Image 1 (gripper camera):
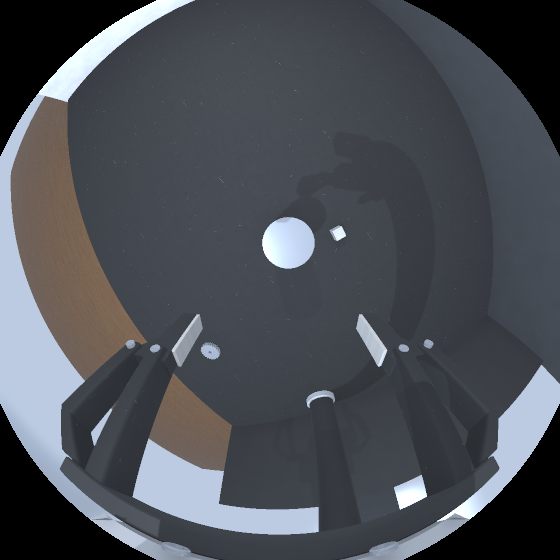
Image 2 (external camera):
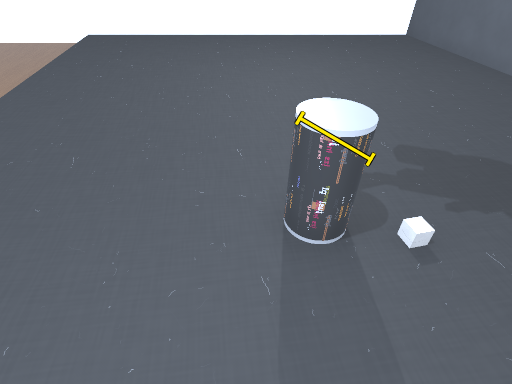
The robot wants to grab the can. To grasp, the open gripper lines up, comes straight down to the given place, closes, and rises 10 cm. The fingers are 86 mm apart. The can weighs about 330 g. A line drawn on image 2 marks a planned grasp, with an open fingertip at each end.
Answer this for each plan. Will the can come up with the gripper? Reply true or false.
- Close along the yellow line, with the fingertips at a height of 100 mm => true
